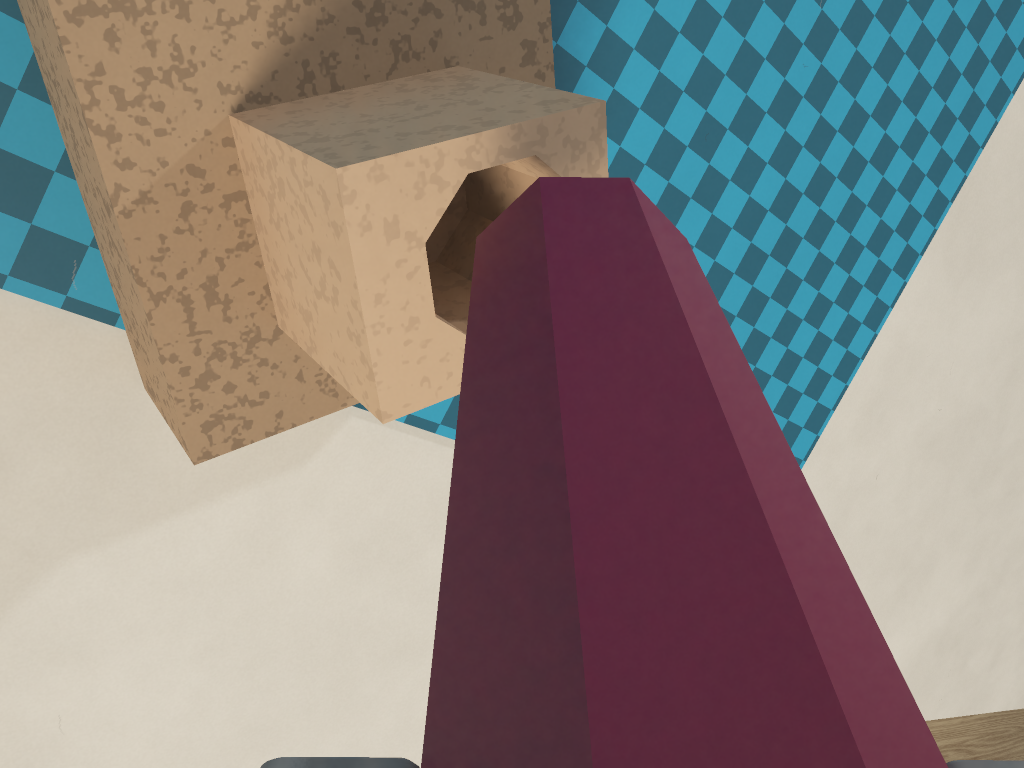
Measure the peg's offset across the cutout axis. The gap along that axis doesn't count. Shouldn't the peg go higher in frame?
No
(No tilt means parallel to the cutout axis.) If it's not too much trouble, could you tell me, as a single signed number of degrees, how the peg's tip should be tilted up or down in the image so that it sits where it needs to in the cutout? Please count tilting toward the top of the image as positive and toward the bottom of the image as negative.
-18°
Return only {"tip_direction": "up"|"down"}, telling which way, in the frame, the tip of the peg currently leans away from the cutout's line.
{"tip_direction": "up"}
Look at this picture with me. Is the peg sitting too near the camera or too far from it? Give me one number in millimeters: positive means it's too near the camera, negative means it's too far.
+4 mm
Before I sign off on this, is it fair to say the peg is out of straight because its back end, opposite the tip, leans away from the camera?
No
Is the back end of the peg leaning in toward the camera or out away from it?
toward
